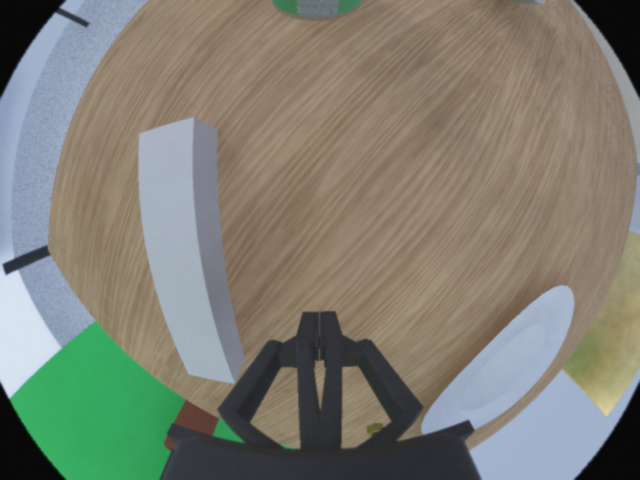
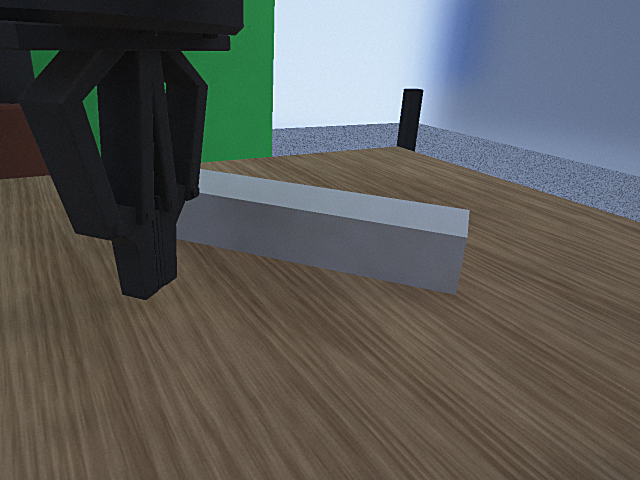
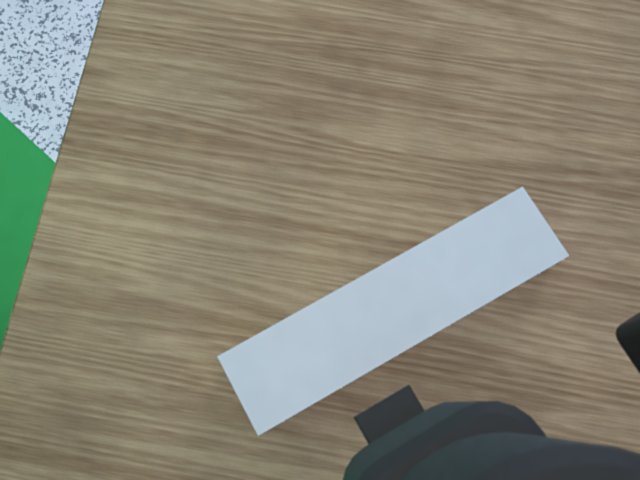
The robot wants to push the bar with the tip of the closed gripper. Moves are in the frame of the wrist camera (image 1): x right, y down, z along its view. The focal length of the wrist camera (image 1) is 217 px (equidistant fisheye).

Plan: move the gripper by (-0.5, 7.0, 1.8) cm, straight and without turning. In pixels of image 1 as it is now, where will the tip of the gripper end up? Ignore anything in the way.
(312, 387)

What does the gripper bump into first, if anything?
Nothing
